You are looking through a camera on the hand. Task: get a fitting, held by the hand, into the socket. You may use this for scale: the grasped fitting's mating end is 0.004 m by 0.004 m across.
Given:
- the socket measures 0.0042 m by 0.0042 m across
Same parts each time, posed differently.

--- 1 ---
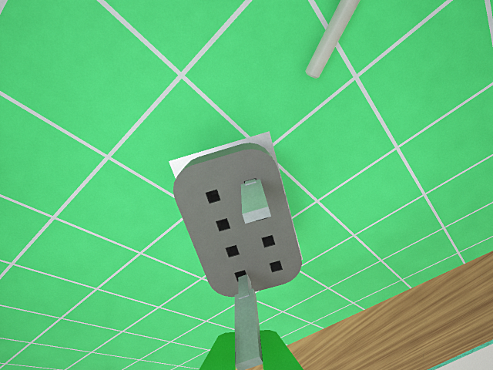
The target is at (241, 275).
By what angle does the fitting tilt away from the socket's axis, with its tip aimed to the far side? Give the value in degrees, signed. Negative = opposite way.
-1.4
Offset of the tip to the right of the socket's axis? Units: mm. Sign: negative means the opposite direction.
1
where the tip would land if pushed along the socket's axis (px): (244, 275)
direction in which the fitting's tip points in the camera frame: [-0.04, -0.32, 0.95]

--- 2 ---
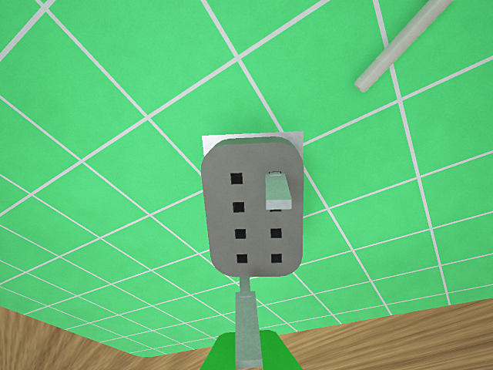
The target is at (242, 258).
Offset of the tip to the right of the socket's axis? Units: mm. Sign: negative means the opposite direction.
2
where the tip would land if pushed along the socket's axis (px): (246, 264)
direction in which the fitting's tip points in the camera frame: [-0.04, -0.32, 0.95]

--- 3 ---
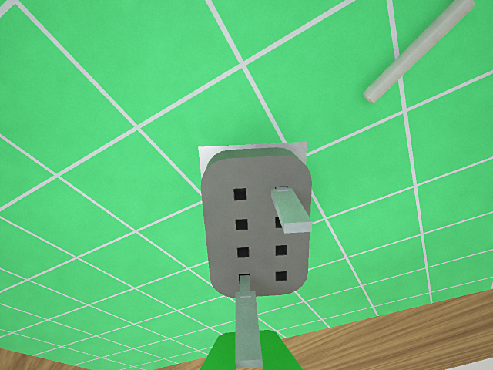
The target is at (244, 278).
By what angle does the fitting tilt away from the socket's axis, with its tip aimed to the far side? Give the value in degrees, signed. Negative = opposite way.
0.0
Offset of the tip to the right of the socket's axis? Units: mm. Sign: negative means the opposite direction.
0
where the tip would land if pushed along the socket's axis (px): (244, 278)
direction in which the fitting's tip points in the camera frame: [-0.04, -0.32, 0.95]

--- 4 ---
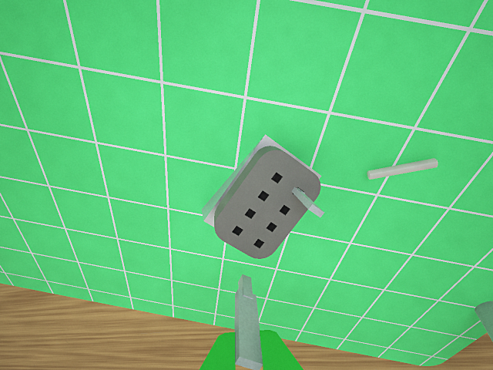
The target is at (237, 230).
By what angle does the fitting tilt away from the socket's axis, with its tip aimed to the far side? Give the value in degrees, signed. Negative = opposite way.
-1.7
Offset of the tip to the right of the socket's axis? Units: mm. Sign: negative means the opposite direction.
-1
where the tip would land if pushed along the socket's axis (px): (236, 232)
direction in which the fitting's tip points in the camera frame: [-0.04, -0.32, 0.95]

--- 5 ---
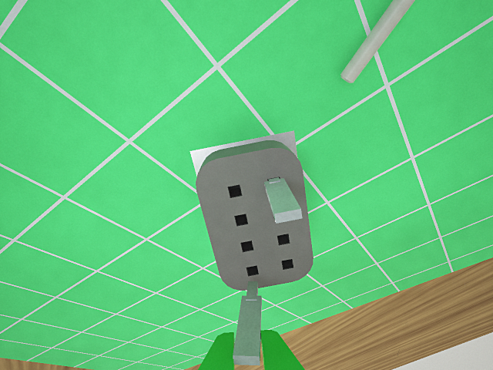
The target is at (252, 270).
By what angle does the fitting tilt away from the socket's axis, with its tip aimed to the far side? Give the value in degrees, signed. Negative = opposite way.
8.3
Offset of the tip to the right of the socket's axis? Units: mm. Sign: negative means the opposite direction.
0
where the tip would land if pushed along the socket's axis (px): (252, 277)
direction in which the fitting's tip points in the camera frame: [0.08, -0.21, 0.97]

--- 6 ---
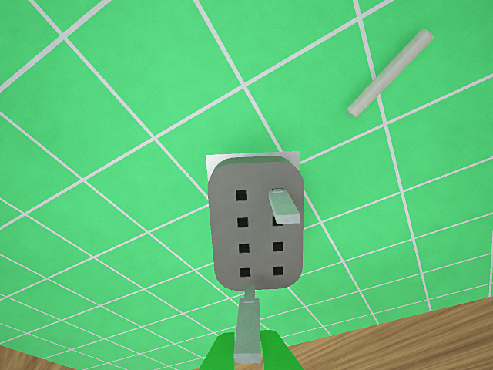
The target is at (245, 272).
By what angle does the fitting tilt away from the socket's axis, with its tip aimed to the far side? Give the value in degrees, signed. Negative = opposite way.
7.4
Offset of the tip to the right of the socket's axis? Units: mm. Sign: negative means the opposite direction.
2
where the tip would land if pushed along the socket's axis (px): (249, 272)
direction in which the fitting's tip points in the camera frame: [0.03, -0.14, 0.99]

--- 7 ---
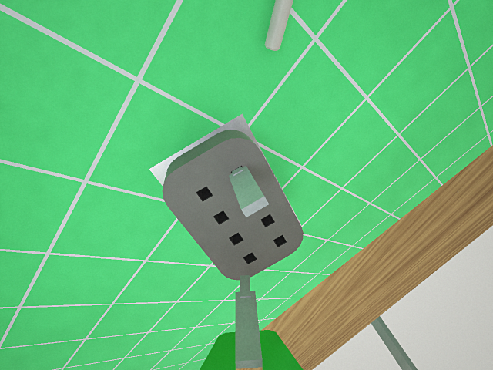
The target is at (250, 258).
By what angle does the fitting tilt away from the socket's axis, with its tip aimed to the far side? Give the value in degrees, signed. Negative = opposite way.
5.9
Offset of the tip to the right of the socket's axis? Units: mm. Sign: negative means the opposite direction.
-5
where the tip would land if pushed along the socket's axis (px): (241, 265)
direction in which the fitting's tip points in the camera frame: [-0.04, -0.32, 0.95]

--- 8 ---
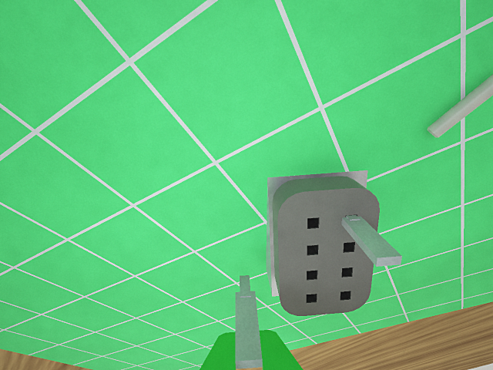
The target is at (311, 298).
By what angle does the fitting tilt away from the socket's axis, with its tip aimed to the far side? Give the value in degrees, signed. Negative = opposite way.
0.0
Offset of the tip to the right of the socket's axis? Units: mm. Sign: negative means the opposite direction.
-26
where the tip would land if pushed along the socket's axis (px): (244, 274)
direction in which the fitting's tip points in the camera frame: [-0.04, -0.32, 0.95]
